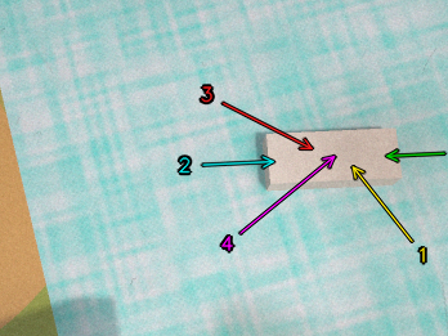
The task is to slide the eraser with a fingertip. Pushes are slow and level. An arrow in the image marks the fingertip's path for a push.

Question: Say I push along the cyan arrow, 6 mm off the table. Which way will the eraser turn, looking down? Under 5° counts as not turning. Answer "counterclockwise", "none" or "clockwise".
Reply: none

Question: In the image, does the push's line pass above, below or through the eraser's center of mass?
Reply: Through it

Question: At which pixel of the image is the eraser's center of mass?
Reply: (330, 159)
